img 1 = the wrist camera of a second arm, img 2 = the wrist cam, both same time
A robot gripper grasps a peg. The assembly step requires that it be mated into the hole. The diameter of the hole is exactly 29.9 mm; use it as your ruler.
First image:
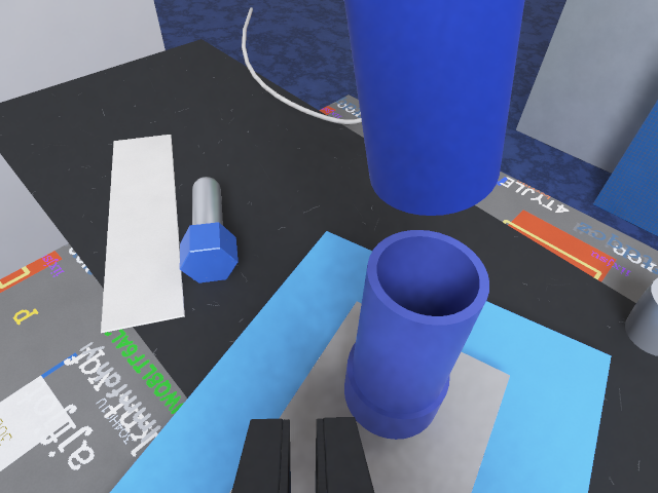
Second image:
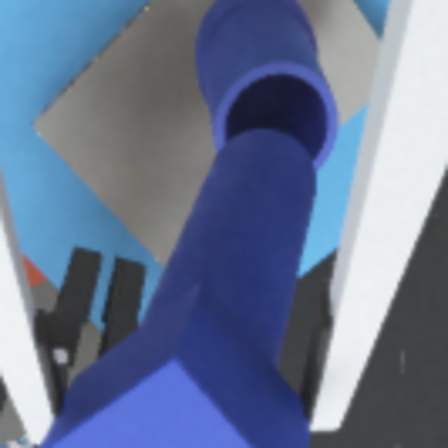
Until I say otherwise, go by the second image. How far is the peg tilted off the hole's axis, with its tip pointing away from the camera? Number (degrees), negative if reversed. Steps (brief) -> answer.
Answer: Tip at (261, 186)
50 mm back along its center line: (233, 269)
If it were straight, that would be at (282, 276)
The difference has a component of 18.7 px closer to the camera
At about 4.2 px/mm, that's 18.7 / 4.2 = 4.5 mm
Its tail end leans asin(4.5 / 50) = 5° that way, so its tip points farther from the camera
Answer: 5
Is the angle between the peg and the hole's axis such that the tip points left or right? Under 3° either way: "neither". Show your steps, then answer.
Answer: Tip at (261, 186)
50 mm back along its center line: (233, 269)
If it were straight, that would be at (282, 276)
The difference has a component of 44.9 px left
At about 4.62 px/mm, that's 44.9 / 4.62 = 9.7 mm
Its tail end leans asin(9.7 / 50) = 11° that way, so its tip points right
Answer: Right
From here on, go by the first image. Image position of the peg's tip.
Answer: (432, 169)
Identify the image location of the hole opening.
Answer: (427, 273)
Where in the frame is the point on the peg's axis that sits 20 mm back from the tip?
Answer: (432, 89)
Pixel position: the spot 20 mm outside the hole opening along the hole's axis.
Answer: (442, 224)
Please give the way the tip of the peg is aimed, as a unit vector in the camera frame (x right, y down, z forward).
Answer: [0.17, 0.63, 0.76]
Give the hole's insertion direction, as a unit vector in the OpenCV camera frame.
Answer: [-0.04, 0.67, 0.74]
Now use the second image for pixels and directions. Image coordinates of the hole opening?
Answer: (275, 130)
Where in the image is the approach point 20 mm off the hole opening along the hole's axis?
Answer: (283, 156)
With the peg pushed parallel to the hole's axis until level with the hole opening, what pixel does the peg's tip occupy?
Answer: (249, 131)
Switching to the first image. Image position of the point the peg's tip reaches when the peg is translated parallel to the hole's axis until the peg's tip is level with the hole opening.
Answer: (404, 279)
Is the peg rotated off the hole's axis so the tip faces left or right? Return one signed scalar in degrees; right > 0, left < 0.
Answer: 10
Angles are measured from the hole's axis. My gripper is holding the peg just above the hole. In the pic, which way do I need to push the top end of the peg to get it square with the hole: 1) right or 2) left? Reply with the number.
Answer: 1
